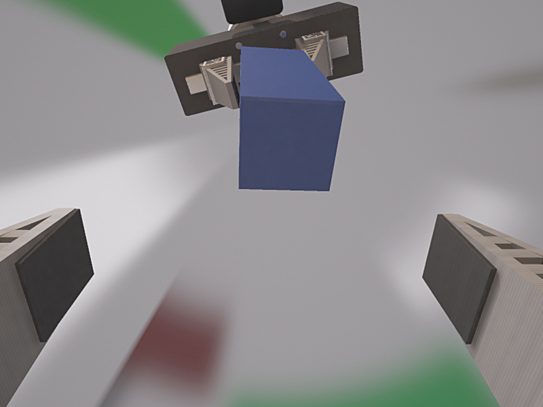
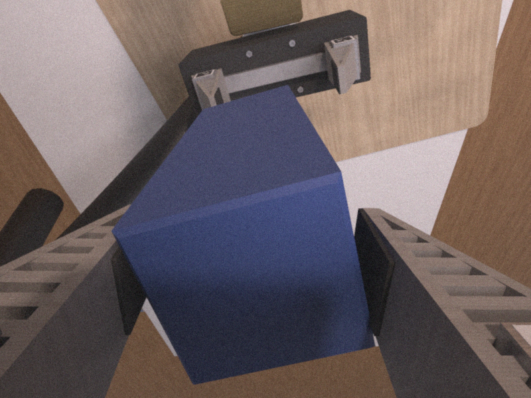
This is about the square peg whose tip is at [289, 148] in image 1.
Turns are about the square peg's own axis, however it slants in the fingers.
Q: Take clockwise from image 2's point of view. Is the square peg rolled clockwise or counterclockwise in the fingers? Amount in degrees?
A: counterclockwise, 17°
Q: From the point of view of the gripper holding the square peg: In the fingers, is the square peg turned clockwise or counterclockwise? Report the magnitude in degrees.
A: counterclockwise, 17°
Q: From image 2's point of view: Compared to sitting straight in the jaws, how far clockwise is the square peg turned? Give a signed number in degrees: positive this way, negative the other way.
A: -17
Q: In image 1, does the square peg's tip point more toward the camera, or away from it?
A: toward
